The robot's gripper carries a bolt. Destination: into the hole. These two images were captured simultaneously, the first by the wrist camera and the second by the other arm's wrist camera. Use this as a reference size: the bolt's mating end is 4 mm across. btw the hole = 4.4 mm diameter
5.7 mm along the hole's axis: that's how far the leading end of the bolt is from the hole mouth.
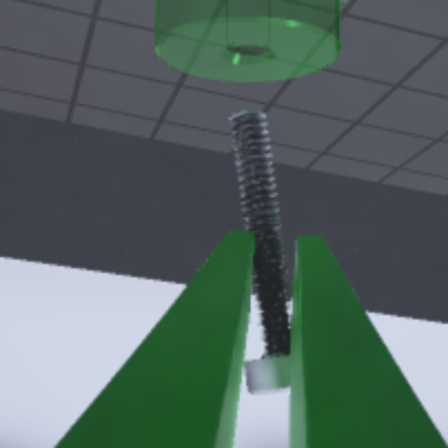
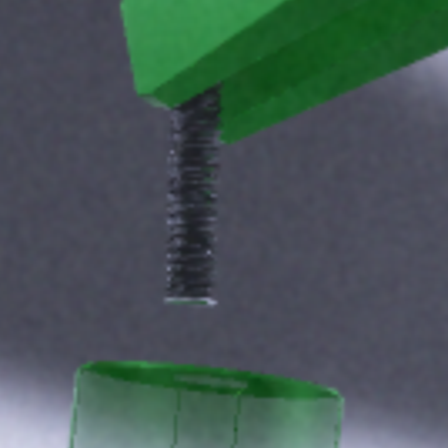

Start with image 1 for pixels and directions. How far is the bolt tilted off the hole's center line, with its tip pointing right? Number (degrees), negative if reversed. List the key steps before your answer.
Tip at [247, 115]
20 mm back along its center line: [273, 301]
If it were straight, that would be at [247, 303]
The difference has a component of 25.9 px right
At about 9.74 px/mm, that's 25.9 / 9.74 = 2.7 mm
Its rear end leans asin(2.7 / 20) = 8° that way, so its tip points left
So: -8
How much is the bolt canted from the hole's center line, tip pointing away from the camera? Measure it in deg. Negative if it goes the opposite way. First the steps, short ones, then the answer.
If it were straight, the bolt would be seen about 75° from end-on
It's seen about 74° from end-on
Its rear end leans 75 - 74 = 1° toward the camera, so its tip points away from the camera
So: 1
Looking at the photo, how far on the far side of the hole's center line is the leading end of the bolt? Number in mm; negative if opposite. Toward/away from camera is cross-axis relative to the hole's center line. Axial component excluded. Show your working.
Image 1: tip at [247, 115], hole at [248, 55]
Image 2: tip at [189, 304], hole at [210, 381]
Let g be the gap along the axis, d the offset away from image 1's camera, and s the offset to the right in image 1
s ≈ 0.0 mm
In image 1 it looks 6.3 mm out along the axis: 0.94 g + 0.33 d = 6.3
In image 2 it looks -2.2 mm across the axis (right is positive): -0.78 d - 0.62 s = -2.2
Solving: g = 5.7 mm, d = 2.8 mm
So: 2.8
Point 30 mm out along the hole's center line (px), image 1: [247, 346]
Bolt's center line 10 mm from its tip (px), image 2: [194, 167]
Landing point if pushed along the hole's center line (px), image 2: [181, 380]
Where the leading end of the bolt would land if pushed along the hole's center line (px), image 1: [247, 63]
